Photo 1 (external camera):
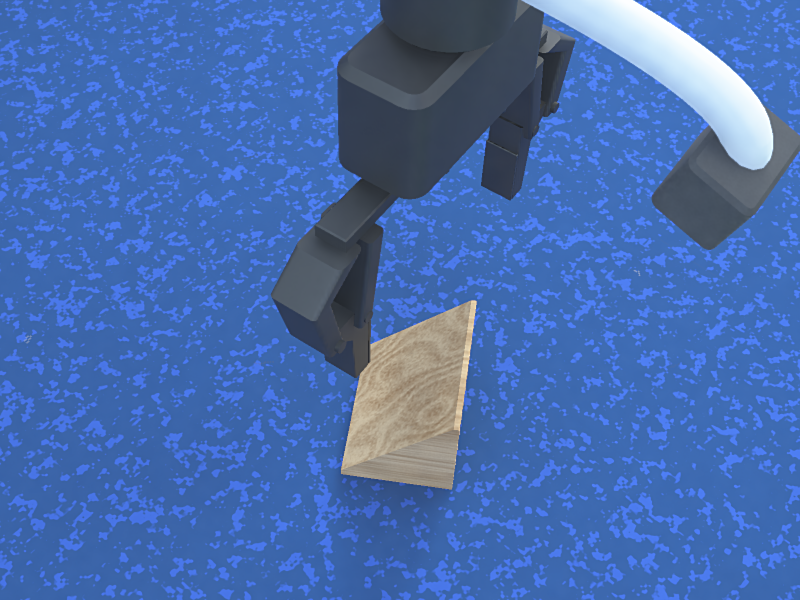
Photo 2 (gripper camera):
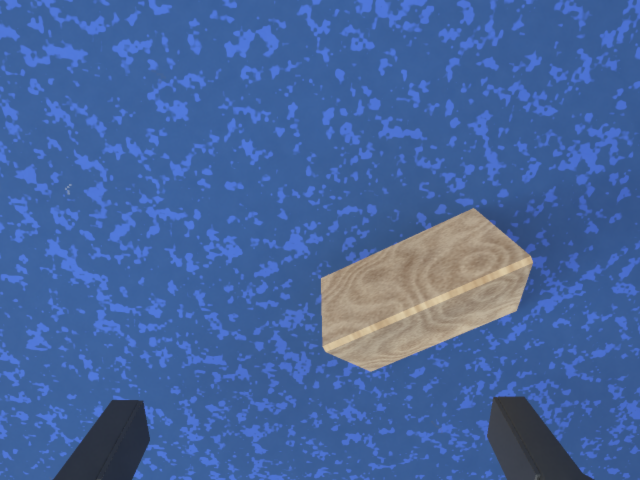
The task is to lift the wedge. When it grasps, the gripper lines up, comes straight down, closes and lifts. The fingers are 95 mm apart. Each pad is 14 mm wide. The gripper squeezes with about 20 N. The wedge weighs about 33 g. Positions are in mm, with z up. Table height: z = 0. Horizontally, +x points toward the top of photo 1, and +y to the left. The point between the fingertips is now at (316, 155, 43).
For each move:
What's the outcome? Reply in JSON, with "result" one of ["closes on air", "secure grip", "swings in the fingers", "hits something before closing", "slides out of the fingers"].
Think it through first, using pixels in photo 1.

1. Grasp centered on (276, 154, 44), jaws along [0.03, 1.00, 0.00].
Open fingertips: (300, 350) and (567, 361)
Their height above the table: 44 mm
Way in: clear.
Between the pads: nothing. They close 2 mm short of it.
Answer: {"result": "closes on air"}
